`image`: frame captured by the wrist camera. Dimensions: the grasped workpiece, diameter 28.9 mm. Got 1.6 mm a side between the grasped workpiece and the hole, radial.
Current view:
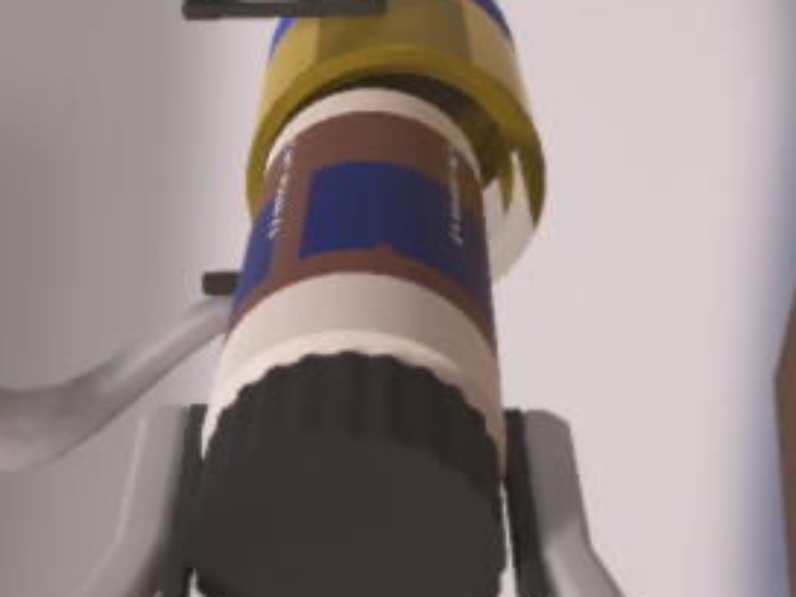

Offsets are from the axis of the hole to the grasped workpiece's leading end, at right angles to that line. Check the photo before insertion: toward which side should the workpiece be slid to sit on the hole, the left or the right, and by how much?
The right, 3 mm
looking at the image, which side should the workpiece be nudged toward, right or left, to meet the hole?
right
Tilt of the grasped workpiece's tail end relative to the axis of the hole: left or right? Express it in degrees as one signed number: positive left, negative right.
2
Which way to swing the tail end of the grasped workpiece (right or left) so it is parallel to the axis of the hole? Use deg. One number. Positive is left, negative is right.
-2
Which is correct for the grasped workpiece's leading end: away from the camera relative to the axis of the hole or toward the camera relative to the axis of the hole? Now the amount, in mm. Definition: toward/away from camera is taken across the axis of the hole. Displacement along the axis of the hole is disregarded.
Toward, 1 mm
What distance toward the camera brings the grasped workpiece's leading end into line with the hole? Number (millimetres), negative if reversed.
-1
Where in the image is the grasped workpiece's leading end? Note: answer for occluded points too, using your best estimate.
(372, 186)
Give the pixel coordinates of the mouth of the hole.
(395, 192)
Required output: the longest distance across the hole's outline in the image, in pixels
238 px
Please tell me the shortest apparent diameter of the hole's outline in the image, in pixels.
215 px
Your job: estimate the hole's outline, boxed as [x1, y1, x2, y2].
[276, 79, 514, 294]
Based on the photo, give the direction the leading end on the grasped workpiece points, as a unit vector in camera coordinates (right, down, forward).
[0.05, -0.55, 0.83]
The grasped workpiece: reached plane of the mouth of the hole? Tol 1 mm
Yes
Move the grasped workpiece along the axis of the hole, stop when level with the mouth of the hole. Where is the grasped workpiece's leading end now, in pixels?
(372, 184)
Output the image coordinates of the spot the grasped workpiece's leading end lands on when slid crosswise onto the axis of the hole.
(395, 193)
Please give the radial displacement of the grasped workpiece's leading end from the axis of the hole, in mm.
3 mm
